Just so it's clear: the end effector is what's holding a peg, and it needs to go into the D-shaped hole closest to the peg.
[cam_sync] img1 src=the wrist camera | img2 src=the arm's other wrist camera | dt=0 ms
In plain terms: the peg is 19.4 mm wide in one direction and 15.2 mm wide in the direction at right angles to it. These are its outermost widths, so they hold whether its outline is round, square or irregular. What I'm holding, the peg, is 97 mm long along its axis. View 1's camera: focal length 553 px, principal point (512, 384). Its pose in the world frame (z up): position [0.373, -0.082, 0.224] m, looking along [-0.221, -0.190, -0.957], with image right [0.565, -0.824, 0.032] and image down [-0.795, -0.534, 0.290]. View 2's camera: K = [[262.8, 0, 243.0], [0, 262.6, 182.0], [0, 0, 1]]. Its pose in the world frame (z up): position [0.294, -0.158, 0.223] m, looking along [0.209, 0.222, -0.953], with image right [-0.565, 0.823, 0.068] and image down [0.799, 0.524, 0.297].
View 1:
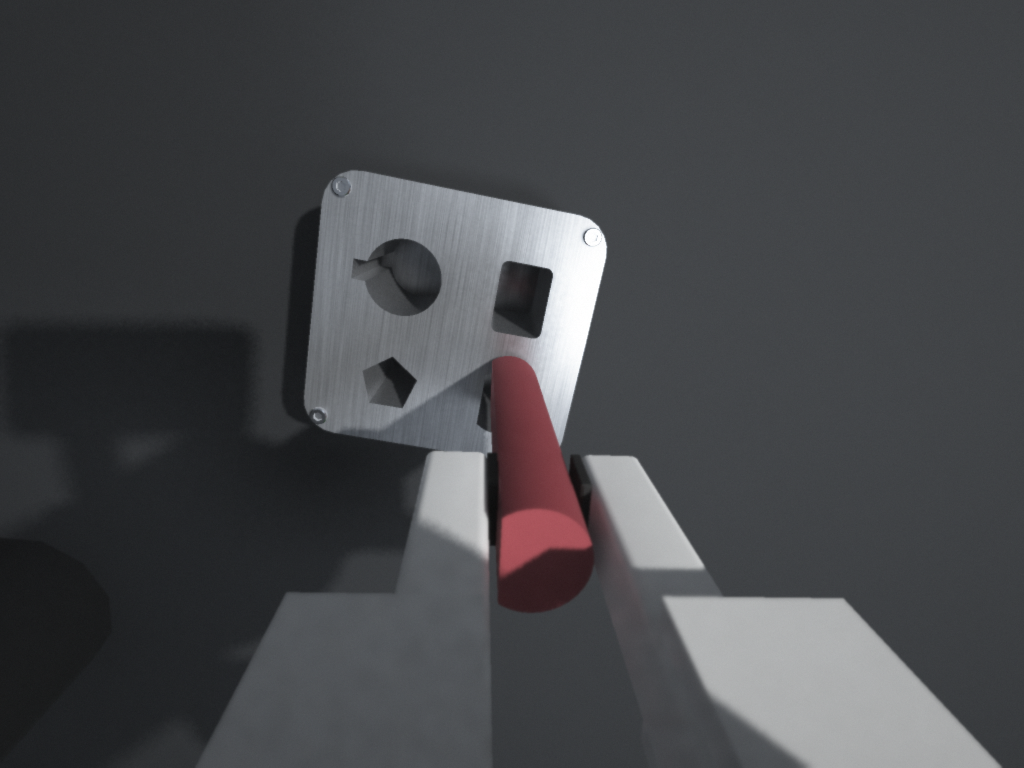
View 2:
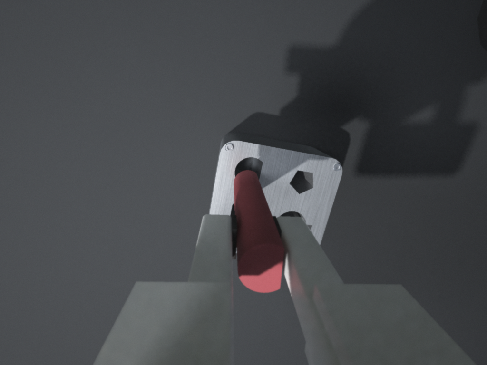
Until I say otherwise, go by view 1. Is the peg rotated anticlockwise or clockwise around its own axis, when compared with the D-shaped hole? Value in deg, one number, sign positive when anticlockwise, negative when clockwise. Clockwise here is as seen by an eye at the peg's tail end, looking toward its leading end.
8
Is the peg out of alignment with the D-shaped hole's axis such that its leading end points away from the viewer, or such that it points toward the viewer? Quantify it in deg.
0°
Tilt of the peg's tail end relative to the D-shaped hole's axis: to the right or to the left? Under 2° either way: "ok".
ok
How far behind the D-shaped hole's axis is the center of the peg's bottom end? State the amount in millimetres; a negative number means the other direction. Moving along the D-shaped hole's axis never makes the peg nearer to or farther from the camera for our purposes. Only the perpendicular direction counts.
-7.0
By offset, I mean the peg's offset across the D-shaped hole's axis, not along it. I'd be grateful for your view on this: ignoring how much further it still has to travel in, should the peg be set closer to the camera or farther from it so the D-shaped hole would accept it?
farther
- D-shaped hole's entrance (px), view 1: (501, 403)
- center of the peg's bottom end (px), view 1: (508, 384)
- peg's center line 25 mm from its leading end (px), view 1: (511, 410)
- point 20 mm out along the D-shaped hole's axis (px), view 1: (502, 424)
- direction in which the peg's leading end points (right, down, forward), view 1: [-0.05, -0.29, 0.95]
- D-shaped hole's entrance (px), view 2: (250, 172)
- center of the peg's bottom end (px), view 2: (247, 183)
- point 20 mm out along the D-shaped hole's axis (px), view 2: (253, 181)
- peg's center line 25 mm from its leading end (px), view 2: (250, 196)
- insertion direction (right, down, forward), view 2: [-0.07, -0.30, 0.95]
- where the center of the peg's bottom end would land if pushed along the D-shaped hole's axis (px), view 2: (247, 182)
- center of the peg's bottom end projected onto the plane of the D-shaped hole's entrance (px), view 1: (507, 382)
